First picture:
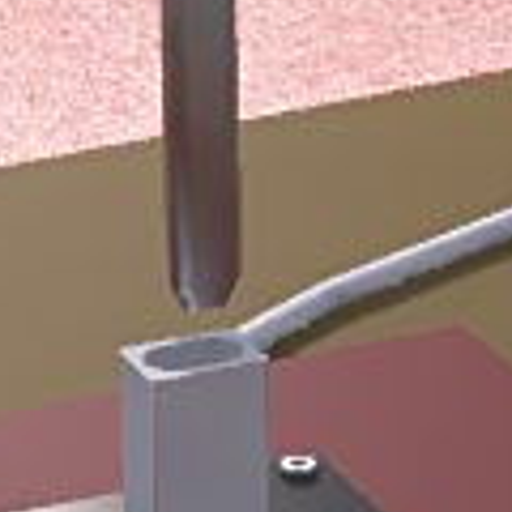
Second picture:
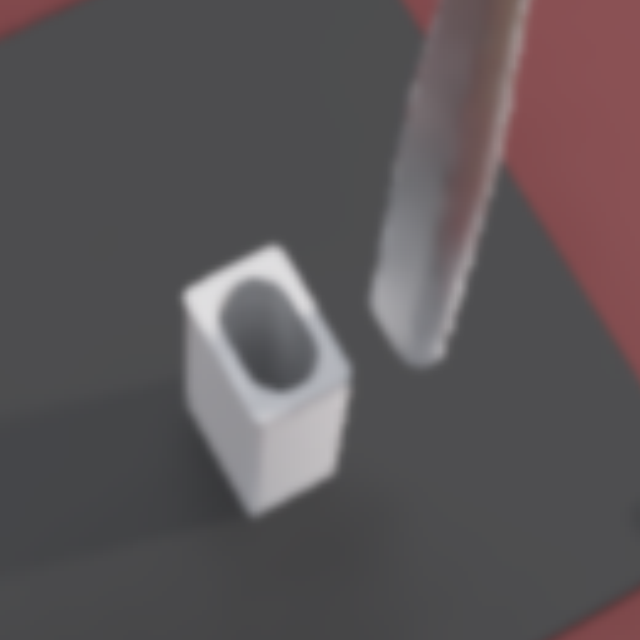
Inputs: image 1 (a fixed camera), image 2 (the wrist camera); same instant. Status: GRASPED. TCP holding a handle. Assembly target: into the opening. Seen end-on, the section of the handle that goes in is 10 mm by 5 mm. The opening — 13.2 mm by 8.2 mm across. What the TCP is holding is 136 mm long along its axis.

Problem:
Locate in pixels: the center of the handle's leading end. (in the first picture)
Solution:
(205, 304)
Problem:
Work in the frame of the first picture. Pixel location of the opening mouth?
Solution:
(193, 354)
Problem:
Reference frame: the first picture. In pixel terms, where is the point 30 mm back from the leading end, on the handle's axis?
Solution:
(200, 81)
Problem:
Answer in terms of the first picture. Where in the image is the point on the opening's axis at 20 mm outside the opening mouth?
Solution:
(189, 203)
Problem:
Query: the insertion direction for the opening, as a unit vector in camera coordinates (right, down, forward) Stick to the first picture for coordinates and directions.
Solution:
[0.02, 0.89, 0.45]
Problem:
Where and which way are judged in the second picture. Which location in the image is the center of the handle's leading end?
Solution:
(405, 333)
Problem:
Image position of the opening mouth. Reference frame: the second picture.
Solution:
(267, 334)
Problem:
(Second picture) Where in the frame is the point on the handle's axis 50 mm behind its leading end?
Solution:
(448, 153)
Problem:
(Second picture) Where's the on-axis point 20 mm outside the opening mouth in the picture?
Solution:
(272, 270)
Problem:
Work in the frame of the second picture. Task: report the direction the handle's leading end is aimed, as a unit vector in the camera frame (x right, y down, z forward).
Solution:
[-0.09, 0.37, 0.92]
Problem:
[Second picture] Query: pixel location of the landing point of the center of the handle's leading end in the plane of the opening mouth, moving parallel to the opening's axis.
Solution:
(405, 335)
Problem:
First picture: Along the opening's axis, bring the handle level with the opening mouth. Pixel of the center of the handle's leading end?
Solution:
(205, 310)
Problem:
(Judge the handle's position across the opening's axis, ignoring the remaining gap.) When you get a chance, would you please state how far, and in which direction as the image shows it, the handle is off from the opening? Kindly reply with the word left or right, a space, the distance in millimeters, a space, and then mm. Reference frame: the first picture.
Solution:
right 1.6 mm
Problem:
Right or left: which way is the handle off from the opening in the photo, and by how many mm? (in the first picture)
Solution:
Right, 1.6 mm
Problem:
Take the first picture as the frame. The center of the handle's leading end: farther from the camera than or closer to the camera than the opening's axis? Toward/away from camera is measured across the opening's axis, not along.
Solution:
Farther
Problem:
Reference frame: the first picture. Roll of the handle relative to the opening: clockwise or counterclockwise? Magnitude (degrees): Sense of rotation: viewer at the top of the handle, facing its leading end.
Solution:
0.0°
